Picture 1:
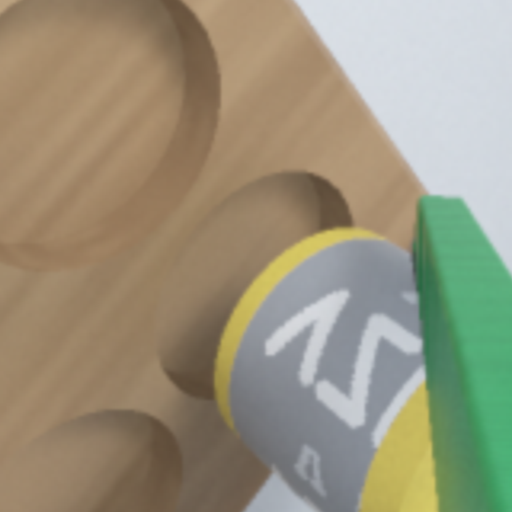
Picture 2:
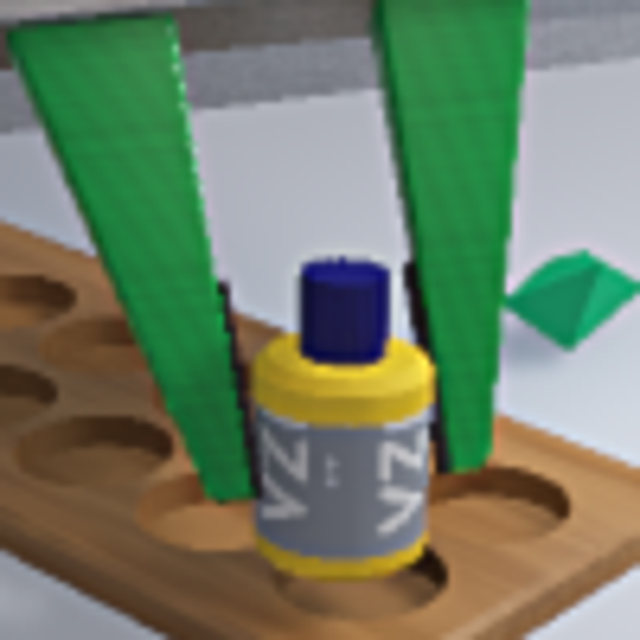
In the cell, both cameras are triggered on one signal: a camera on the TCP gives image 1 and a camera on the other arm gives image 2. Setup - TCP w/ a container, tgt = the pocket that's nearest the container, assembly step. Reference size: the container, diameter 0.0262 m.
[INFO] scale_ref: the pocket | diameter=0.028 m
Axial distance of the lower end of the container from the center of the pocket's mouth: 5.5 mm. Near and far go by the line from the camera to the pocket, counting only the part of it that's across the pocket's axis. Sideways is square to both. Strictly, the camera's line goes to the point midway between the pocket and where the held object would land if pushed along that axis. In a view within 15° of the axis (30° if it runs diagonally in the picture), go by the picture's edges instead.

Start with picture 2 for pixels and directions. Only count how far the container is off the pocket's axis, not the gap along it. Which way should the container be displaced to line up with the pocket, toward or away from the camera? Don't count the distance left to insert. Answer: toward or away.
away

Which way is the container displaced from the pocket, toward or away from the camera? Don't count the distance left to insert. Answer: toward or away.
toward

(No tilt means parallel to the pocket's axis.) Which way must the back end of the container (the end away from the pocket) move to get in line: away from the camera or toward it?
Toward it

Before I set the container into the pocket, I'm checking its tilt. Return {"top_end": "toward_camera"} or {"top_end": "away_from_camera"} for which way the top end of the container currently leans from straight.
{"top_end": "away_from_camera"}

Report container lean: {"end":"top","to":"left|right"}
{"end":"top","to":"right"}

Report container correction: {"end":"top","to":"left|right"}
{"end":"top","to":"left"}
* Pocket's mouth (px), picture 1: (262, 287)
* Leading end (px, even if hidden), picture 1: (307, 331)
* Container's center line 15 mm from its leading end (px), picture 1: (396, 400)
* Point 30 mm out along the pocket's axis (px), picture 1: (464, 433)
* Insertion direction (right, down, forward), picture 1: [-0.68, -0.34, 0.65]
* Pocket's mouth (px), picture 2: (360, 573)
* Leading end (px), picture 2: (339, 551)
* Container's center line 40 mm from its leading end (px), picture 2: (344, 296)
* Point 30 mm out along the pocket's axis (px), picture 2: (358, 397)
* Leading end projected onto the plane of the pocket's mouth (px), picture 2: (339, 582)
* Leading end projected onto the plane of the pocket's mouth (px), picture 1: (276, 308)
